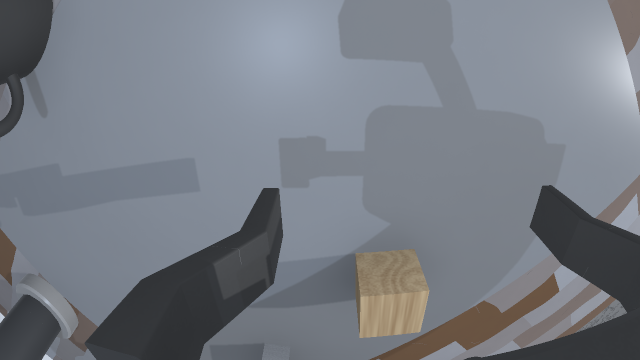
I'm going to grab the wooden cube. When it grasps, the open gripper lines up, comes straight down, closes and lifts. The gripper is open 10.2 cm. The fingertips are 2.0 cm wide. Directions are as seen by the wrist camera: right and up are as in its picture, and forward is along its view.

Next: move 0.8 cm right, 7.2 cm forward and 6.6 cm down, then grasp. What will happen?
It's held firmly, and lifts cleanly.

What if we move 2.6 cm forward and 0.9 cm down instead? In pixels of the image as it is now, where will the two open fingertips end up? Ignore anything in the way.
[288, 228] and [503, 222]

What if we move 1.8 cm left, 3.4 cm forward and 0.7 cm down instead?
[252, 220] and [465, 217]

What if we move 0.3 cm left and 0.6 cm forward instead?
[276, 211] and [522, 206]

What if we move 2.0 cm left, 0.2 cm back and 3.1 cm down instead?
[228, 296] and [493, 288]

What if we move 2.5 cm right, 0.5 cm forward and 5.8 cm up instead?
[350, 58] and [561, 79]

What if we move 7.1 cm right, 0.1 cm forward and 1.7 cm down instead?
[468, 253] and [623, 232]
